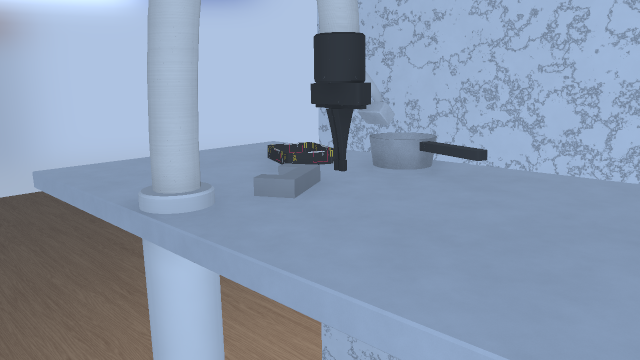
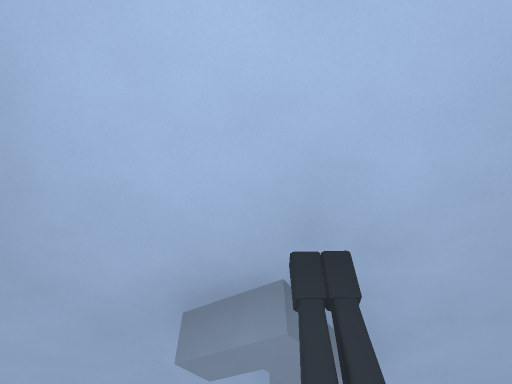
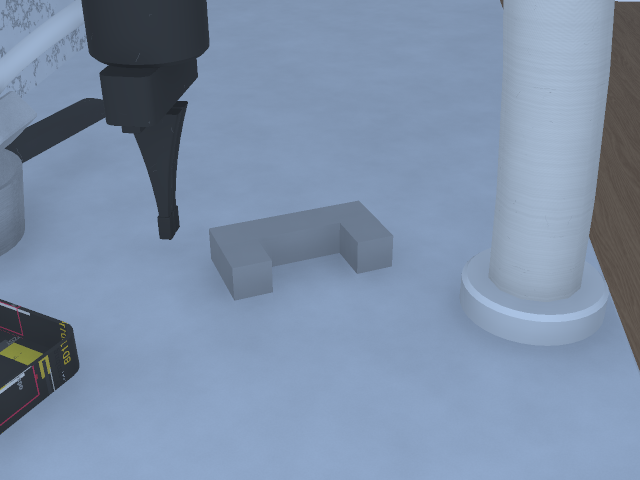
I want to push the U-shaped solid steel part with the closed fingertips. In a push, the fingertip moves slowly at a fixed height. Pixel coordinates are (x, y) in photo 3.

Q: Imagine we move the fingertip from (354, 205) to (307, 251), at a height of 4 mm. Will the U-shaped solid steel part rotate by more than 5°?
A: Yes.
